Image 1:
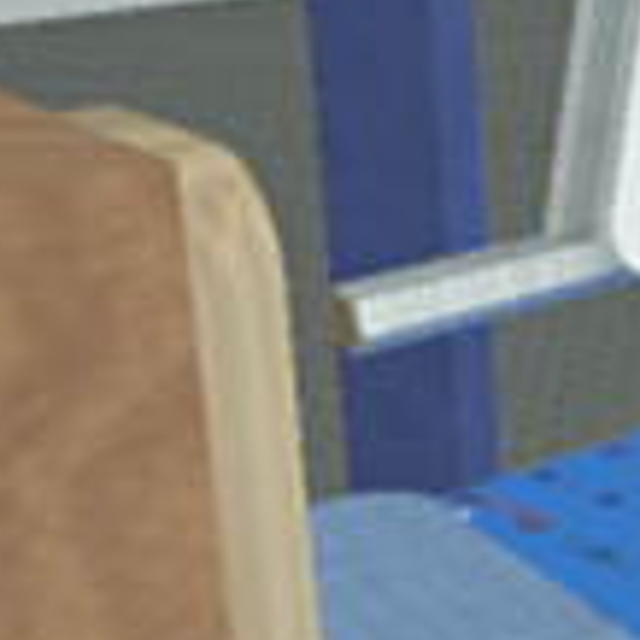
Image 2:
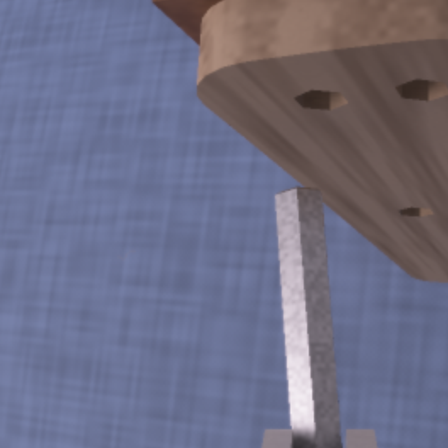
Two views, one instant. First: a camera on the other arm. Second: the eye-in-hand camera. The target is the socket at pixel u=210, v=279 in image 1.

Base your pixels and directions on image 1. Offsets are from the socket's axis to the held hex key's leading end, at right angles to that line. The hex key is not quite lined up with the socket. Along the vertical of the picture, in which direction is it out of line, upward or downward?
Downward
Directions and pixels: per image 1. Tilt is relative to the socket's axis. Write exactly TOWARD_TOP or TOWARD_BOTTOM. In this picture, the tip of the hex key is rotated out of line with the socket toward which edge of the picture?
TOWARD_BOTTOM
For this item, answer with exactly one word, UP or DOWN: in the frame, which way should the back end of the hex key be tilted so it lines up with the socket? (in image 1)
DOWN
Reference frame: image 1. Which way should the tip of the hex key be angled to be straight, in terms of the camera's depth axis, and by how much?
Away from the camera, 6°
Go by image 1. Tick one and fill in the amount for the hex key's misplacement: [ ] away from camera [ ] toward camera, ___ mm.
Toward camera, 2.9 mm
